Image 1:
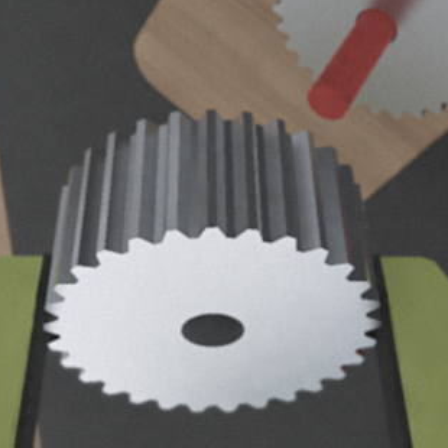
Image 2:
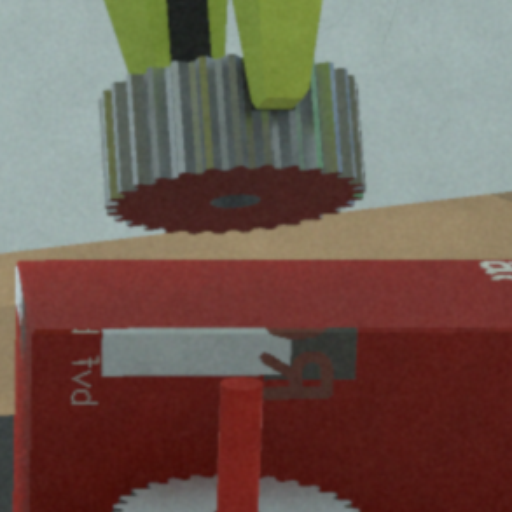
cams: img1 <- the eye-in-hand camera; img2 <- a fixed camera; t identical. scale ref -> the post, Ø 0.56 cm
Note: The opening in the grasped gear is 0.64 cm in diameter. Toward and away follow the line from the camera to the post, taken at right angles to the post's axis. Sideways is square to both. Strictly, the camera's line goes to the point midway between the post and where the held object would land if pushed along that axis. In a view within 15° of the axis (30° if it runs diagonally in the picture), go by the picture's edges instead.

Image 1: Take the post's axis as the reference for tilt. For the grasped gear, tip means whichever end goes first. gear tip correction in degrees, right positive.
28

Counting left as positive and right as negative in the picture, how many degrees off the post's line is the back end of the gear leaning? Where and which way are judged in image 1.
-28°

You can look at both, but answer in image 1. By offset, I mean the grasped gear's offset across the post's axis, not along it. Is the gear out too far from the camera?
No

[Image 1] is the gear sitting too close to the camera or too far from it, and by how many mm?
too close to the camera, 1 mm

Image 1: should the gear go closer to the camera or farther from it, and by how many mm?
farther from the camera, 1 mm

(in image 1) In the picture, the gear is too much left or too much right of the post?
Too much left

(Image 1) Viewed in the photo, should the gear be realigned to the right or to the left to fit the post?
Right
